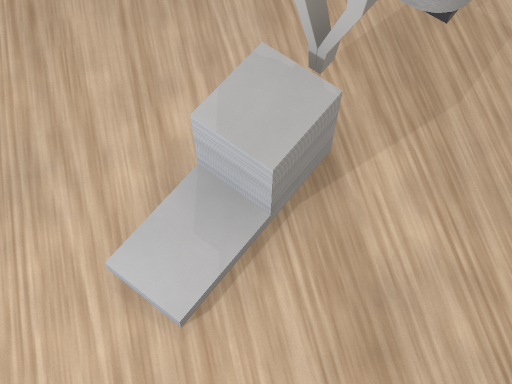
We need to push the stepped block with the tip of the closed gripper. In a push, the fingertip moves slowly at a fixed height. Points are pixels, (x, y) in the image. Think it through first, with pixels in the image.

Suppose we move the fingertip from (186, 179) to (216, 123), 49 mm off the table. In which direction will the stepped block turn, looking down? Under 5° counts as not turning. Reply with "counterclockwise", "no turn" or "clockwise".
Center of mass: (253, 153)
Looking along the push, its line passes 20 mm left of the center of mass.
Pushing on the left turns it clockwise.
Answer: clockwise
